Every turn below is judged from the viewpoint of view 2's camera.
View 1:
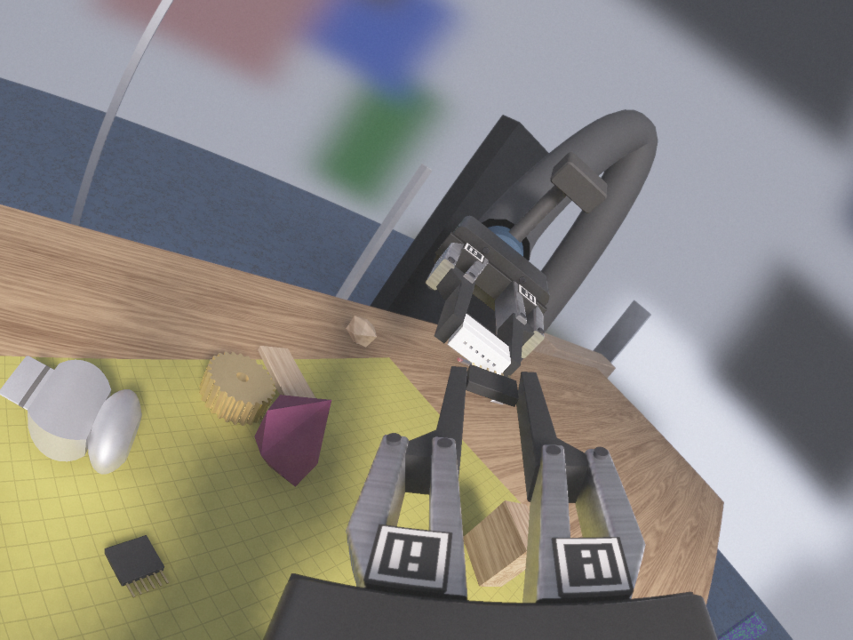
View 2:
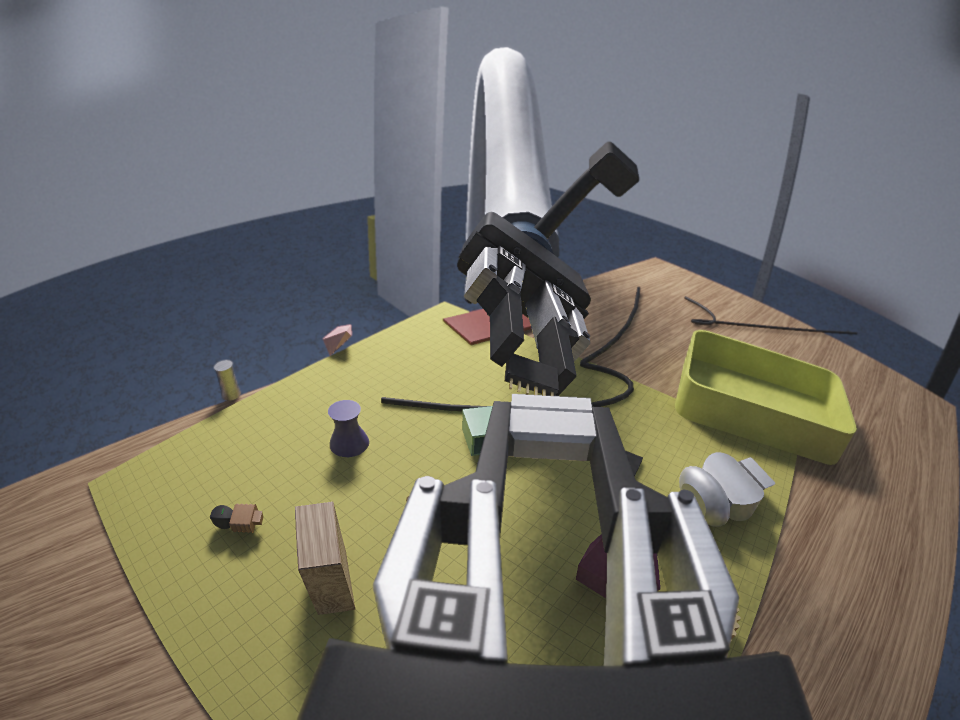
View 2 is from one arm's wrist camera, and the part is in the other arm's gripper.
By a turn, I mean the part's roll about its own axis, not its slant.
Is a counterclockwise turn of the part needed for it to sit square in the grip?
no

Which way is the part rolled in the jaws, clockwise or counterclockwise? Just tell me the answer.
counterclockwise
